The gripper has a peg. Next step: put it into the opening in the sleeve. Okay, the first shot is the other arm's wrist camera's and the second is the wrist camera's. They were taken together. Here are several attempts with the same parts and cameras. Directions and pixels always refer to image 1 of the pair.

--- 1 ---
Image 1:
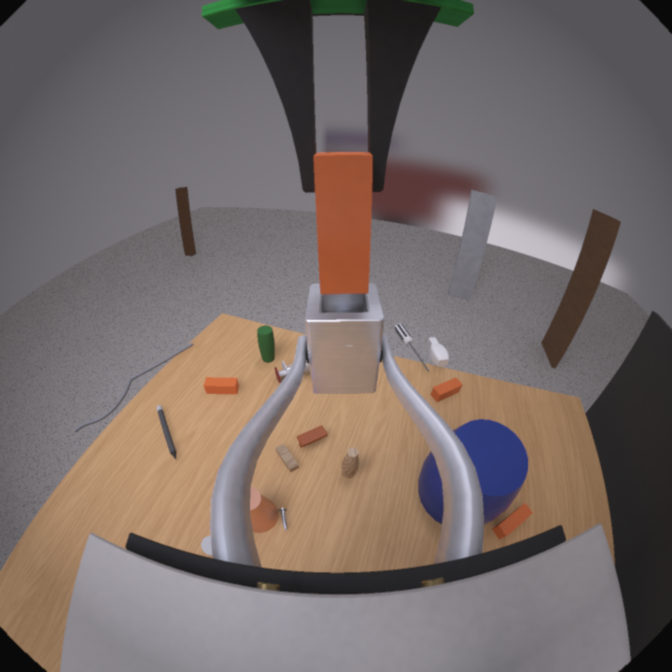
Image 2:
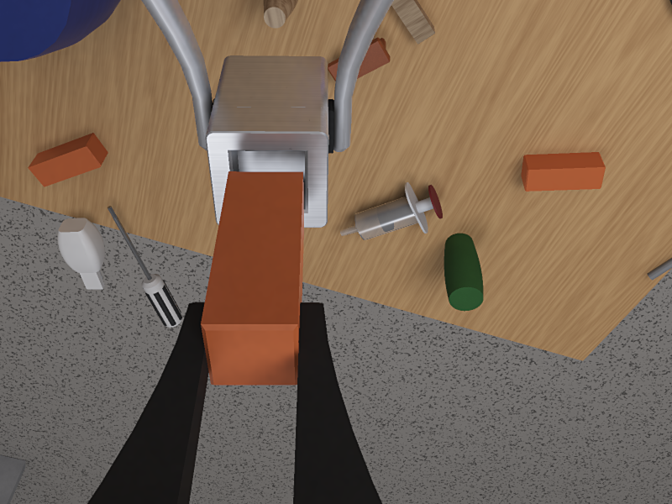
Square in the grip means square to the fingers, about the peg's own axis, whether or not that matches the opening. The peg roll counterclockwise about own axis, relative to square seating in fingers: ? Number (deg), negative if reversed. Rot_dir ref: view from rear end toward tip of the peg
0
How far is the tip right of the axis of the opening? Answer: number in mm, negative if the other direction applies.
0.0
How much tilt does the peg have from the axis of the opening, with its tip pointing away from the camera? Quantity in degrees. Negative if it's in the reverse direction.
0
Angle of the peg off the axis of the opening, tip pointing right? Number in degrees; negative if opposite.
0
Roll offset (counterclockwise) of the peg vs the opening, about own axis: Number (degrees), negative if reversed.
0
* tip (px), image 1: (343, 284)

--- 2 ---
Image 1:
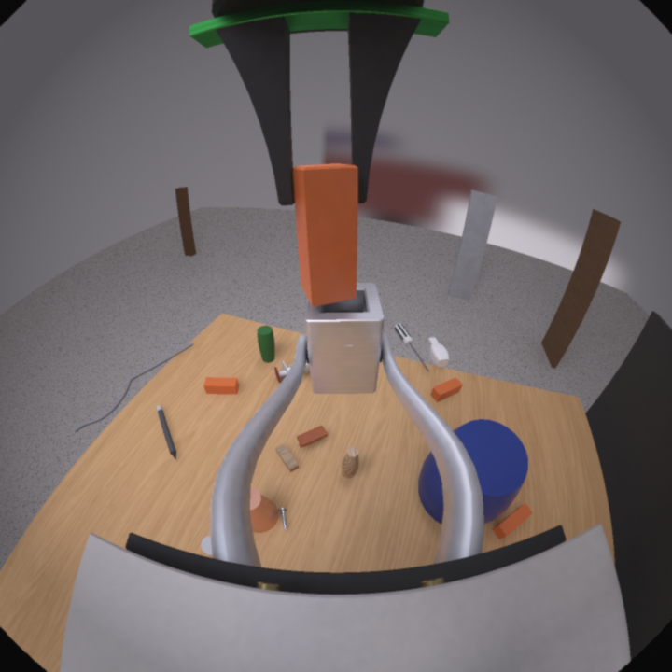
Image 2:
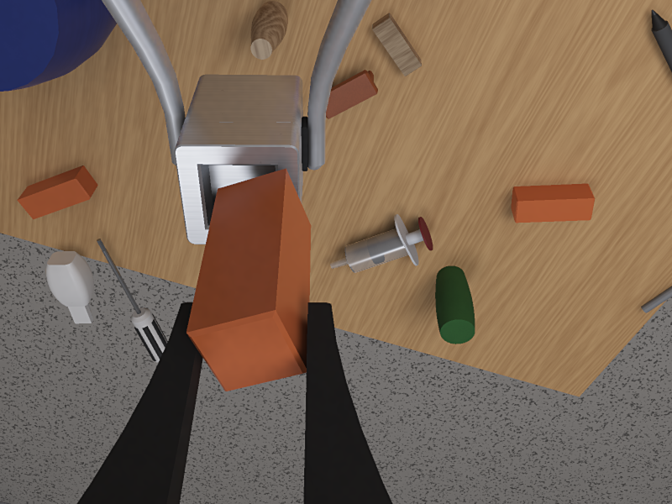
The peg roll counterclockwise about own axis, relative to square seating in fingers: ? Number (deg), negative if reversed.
19
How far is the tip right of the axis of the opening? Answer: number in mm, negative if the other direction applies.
-6.8
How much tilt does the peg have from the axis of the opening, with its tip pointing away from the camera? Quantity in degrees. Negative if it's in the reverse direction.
-1
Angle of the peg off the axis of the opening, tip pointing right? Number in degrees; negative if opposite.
0
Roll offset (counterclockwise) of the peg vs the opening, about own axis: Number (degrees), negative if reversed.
19
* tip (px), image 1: (327, 293)

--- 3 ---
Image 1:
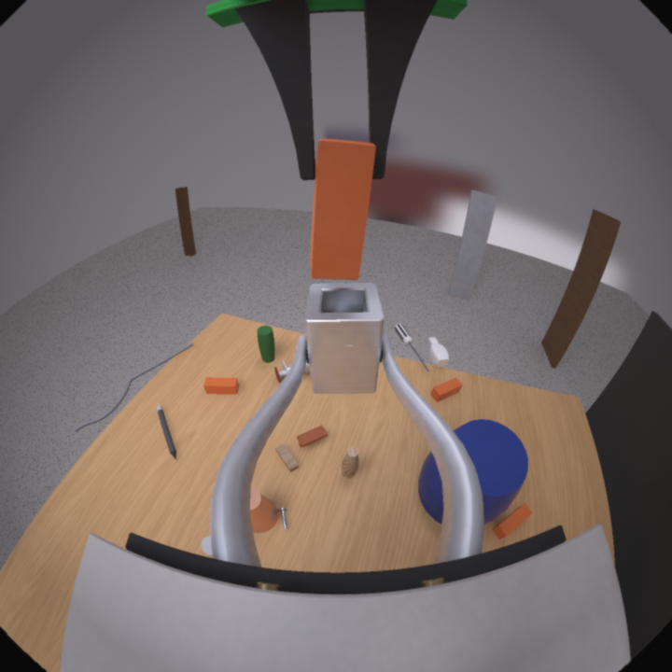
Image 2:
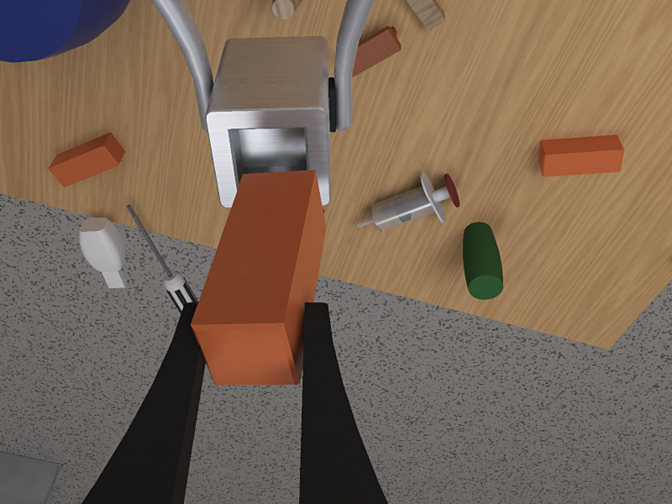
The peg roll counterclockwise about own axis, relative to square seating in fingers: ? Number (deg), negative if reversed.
9
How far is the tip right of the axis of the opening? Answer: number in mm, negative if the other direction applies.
-4.5
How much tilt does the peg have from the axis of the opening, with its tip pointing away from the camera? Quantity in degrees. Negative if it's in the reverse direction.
0
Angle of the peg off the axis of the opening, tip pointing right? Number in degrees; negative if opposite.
-6
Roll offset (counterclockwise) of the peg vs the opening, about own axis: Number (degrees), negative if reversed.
6
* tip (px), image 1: (332, 270)
